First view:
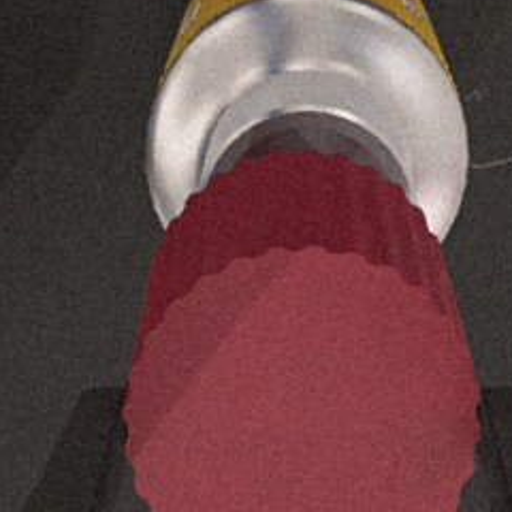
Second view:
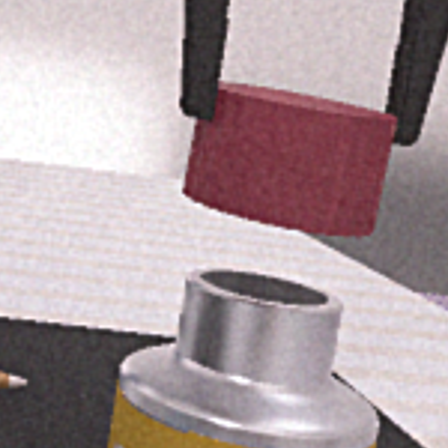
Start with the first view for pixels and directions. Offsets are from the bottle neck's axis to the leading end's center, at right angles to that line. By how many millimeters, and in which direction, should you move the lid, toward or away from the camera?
2.3 mm toward the camera

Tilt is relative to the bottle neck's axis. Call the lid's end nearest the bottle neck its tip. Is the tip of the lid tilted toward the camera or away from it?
toward

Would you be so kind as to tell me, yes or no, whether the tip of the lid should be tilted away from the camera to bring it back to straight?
Yes

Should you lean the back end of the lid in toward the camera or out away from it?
toward

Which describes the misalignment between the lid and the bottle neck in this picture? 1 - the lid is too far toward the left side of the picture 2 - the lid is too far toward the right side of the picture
1
